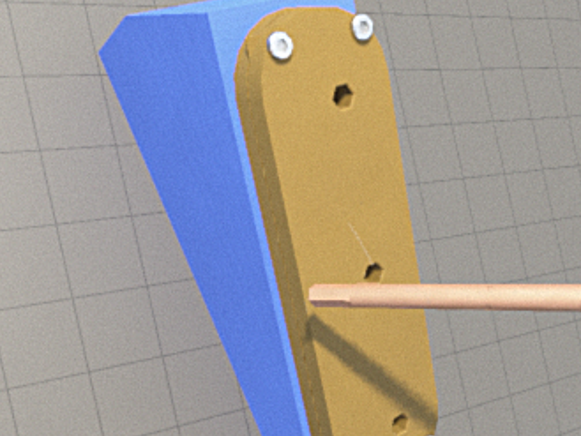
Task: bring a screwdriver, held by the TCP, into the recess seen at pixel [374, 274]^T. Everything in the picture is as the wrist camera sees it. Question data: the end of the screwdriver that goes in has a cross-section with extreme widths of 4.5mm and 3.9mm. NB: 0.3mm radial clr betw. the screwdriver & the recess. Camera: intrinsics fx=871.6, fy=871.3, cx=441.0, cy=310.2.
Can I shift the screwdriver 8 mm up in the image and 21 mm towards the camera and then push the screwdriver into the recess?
No. That move goes the wrong way. Swing the screwdriver's rear end 15 degrees down in the image and 13 degrees towards the camera, pivoting on its tip. Move the screwdriver 8 mm up in the image and 21 mm away from the camera. Then slide it straight in.
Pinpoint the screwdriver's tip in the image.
(314, 295)
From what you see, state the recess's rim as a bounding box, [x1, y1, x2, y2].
[365, 263, 383, 285]
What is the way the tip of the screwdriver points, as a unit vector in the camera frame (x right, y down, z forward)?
[-0.86, -0.02, 0.50]
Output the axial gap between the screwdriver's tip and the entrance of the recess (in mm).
10 mm
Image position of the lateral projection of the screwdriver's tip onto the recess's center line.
(402, 283)
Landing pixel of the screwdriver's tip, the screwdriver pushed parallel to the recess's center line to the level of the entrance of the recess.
(286, 285)
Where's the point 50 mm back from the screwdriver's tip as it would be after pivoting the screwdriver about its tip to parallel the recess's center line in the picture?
(502, 364)
